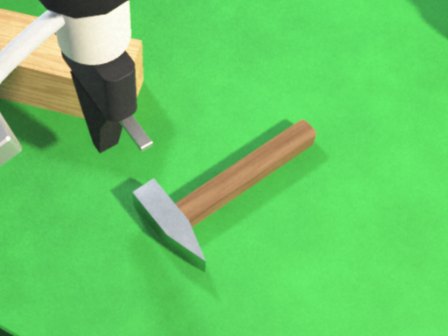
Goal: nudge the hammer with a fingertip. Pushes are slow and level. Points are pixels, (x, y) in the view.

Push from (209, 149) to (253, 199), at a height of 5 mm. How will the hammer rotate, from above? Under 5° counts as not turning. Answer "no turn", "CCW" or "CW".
CW
